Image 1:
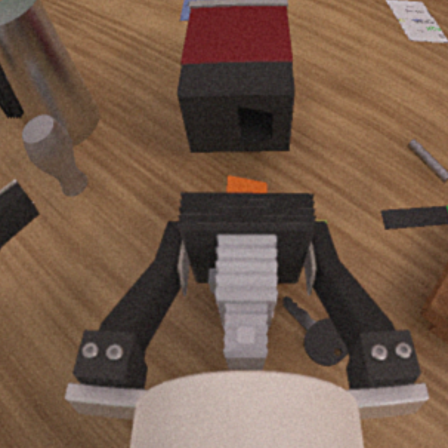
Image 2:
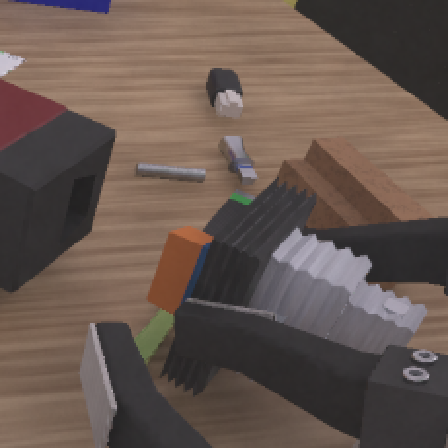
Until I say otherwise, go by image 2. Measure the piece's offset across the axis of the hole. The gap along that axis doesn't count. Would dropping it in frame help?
No
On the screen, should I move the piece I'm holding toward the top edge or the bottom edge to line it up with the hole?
top
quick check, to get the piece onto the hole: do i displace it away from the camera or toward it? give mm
away from the camera, 3 mm
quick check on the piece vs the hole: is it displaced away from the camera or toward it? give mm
toward the camera, 3 mm
